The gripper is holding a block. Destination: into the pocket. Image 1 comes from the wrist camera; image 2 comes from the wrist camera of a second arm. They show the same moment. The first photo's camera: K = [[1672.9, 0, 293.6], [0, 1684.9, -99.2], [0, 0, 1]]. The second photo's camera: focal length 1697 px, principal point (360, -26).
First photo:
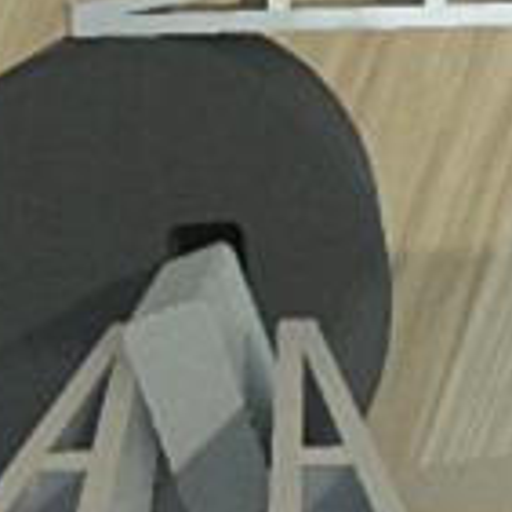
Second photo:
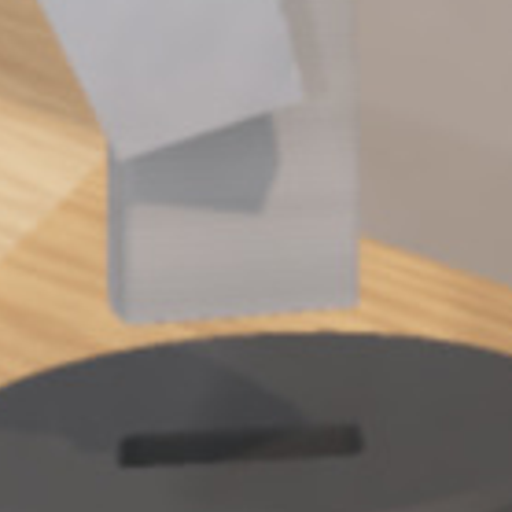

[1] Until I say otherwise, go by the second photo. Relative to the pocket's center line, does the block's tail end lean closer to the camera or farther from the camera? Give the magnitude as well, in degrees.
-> farther, 1 degree
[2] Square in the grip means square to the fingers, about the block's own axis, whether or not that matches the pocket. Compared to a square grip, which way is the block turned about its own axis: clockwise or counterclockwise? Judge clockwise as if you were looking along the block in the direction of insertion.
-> counterclockwise
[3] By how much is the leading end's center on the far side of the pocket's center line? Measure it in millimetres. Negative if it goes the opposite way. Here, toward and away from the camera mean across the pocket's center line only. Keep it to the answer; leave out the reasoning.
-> -2
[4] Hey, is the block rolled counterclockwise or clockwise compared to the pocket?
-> counterclockwise
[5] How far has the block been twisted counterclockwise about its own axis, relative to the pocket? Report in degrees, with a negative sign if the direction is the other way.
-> 17
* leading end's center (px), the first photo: (226, 341)
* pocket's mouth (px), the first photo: (211, 313)
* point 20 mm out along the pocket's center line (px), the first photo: (193, 382)
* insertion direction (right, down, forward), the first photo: [0.02, -0.01, 1.00]
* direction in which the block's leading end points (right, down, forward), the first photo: [0.05, 0.02, 1.00]
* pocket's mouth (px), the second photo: (240, 444)
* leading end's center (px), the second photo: (233, 306)
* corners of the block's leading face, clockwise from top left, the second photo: (104, 306), (332, 288), (364, 307), (125, 326)
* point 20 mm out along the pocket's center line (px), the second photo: (227, 138)
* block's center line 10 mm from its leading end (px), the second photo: (233, 149)
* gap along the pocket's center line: 9 mm
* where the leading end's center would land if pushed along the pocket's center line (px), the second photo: (240, 454)
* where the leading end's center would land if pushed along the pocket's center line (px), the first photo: (233, 311)
